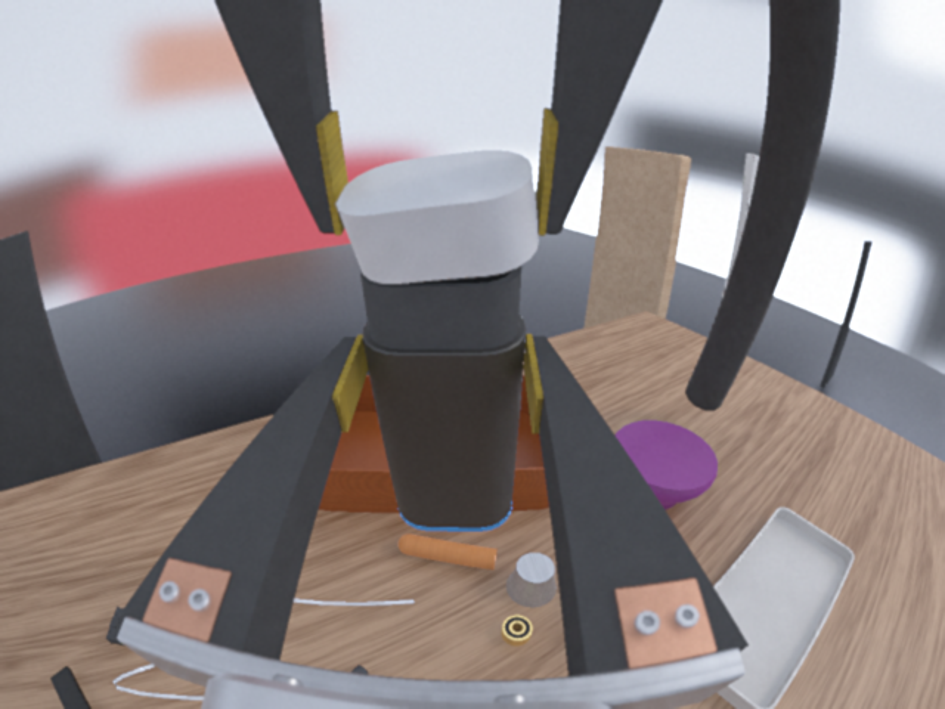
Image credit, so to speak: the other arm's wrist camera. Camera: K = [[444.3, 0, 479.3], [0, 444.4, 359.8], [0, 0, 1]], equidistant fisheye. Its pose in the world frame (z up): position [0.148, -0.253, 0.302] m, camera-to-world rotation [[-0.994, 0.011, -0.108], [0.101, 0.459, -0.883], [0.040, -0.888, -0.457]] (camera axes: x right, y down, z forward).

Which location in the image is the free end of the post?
[440, 265]

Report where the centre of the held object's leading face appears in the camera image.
[447, 246]

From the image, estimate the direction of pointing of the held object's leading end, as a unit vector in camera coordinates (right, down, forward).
[0.14, 0.65, 0.75]

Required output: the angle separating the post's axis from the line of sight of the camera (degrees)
66°

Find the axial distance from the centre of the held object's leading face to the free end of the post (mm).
7.7 mm

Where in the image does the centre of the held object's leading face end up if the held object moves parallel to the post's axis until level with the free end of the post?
[448, 268]

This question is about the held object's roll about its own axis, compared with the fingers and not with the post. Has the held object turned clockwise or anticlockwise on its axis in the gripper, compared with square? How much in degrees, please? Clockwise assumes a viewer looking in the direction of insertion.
clockwise, 3°

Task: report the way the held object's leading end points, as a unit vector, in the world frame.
[-0.21, -0.35, -0.91]

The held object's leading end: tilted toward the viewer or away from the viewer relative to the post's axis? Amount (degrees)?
away, 12°

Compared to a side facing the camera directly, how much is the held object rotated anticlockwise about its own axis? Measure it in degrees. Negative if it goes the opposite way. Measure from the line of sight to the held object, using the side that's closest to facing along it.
-14

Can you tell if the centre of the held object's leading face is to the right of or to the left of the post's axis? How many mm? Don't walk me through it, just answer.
right, 2.3 mm

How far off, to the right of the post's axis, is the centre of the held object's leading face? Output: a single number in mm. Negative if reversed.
2.3

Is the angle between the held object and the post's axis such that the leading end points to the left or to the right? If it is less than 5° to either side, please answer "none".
right

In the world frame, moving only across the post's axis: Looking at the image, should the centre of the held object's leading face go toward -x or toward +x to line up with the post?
+x

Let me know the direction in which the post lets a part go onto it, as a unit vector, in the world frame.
[-0.06, -0.16, -0.99]

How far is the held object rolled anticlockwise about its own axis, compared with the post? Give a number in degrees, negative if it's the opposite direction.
-4

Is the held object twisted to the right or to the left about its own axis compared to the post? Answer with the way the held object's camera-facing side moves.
left

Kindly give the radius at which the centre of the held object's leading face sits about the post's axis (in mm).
3.5 mm
